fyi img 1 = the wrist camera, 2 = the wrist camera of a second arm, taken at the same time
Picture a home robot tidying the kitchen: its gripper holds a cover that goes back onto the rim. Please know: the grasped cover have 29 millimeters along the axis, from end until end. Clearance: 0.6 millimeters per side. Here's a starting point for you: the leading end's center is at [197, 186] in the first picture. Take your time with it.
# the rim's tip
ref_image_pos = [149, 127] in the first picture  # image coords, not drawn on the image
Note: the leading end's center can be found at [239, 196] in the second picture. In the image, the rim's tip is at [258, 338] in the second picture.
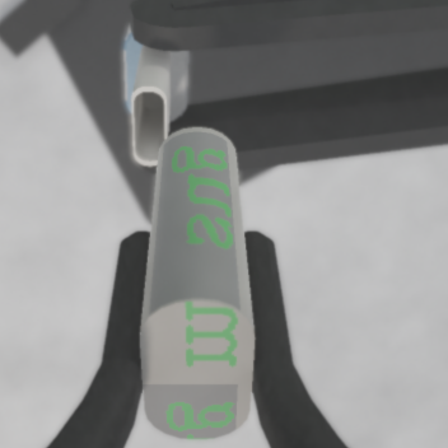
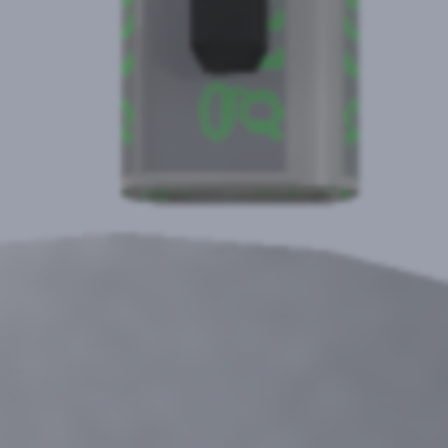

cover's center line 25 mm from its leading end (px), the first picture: [197, 338]
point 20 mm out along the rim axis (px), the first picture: [138, 210]
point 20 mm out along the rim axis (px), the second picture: [258, 142]
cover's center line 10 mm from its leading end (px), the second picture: [240, 94]
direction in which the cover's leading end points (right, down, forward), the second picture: [0.00, 1.00, -0.06]
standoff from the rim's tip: 13.2 mm
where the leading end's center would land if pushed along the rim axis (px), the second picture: [239, 332]
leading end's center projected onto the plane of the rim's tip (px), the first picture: [197, 135]

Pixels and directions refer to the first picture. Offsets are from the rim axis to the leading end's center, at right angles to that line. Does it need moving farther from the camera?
No.

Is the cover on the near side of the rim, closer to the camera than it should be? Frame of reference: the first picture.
No

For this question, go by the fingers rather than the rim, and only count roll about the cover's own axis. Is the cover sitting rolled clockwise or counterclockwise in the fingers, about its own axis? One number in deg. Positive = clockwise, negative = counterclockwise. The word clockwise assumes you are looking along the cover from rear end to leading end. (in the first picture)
0

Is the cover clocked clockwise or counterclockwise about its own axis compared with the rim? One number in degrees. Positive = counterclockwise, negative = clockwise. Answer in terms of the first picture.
1
